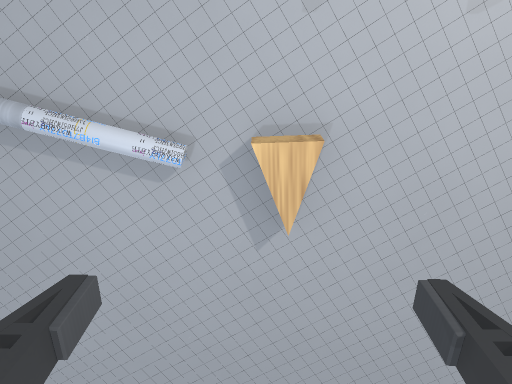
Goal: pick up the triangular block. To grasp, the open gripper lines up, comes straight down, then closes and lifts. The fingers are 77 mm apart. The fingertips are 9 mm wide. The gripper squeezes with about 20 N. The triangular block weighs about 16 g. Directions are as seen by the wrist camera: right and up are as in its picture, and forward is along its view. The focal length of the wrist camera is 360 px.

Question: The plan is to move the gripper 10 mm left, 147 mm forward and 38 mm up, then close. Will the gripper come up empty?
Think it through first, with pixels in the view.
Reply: Open fingertips: [182, 170] and [300, 171]
Their height above the table: 12 mm
Way in: a finger hits the triangular block at [304, 168].
Answer: Yes

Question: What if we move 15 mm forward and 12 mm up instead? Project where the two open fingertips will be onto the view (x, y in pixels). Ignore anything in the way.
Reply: [122, 234] and [391, 238]

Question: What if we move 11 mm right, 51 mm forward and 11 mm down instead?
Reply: [186, 282] and [385, 285]

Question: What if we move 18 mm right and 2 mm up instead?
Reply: [173, 279] and [487, 283]

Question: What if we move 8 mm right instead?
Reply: [132, 288] and [447, 292]

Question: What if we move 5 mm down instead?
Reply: [100, 307] and [414, 312]

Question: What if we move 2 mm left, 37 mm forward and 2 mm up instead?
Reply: [139, 254] and [360, 257]

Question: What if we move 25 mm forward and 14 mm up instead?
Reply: [134, 222] and [379, 225]

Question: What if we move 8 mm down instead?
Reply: [100, 321] and [414, 325]
